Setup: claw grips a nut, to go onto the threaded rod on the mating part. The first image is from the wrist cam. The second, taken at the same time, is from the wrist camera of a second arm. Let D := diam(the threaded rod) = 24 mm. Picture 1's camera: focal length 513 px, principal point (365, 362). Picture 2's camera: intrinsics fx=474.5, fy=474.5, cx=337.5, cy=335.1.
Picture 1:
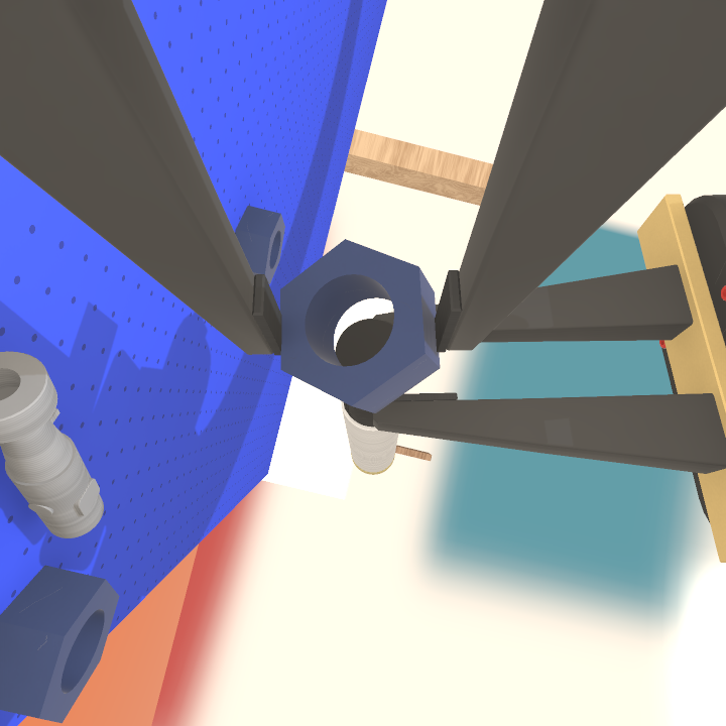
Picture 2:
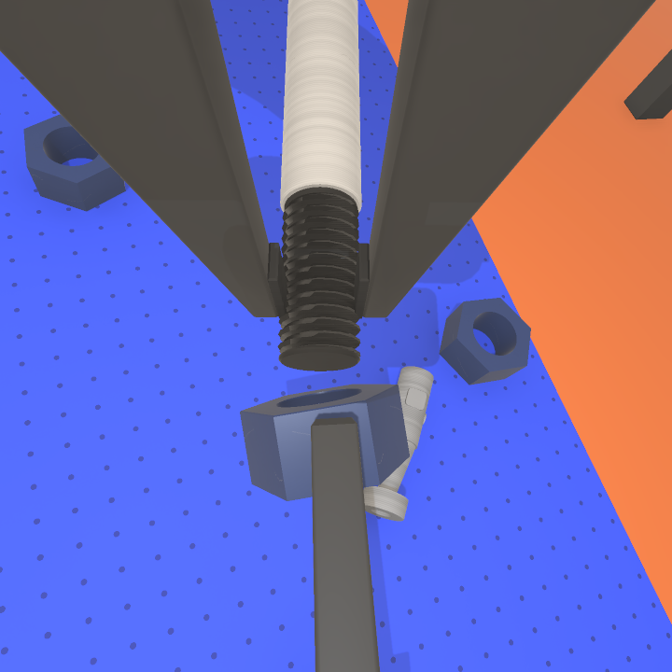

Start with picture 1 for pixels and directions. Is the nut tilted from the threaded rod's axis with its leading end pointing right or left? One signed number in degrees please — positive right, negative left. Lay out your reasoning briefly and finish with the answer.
Leading end at (372, 337)
20 mm back along its center line: (348, 320)
If it were straight, that would be at (372, 305)
The difference has a component of 23.3 px left
At about 3.91 px/mm, that's 23.3 / 3.91 = 6.0 mm
Its back end leans asin(6.0 / 20) = 17° that way, so its leading end points right
Answer: 17
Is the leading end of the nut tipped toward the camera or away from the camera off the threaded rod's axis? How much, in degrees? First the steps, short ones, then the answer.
Leading end at (372, 337)
20 mm back along its center line: (348, 320)
If it were straight, that would be at (372, 305)
The difference has a component of 11.8 px toward the camera
At about 3.5 px/mm, that's 11.8 / 3.5 = 3.4 mm
Its back end leans asin(3.4 / 20) = 10° that way, so its leading end points away from the camera
Answer: Away, 10°
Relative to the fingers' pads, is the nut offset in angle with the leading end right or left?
Right
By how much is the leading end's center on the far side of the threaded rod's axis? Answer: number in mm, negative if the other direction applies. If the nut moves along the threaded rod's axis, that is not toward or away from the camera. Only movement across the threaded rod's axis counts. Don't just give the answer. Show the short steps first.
Picture 1: leading end at (372, 337), threaded rod at (372, 350)
Picture 2: leading end at (319, 397), threaded rod at (319, 362)
Let g be the gap along the axis, d the offset away from picture 1's camera, and s the offset to the right in picture 1
s ≈ 0.0 mm
In picture 1 it looks 3.8 mm out along the axis: 0.39 g + 0.92 d = 3.8
In picture 2 it looks 9.6 mm out along the axis: 0.97 g - 0.25 s = 9.6
Solving: g = 9.9 mm, d = -0.1 mm
Answer: -0.1
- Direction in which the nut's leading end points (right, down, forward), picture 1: [0.31, 0.18, 0.93]
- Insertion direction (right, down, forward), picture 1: [0.02, 0.37, 0.93]
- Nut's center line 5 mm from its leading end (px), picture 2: (322, 415)
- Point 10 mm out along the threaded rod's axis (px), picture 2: (319, 397)
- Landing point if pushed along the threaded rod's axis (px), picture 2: (319, 362)
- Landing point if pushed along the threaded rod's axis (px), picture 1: (372, 351)
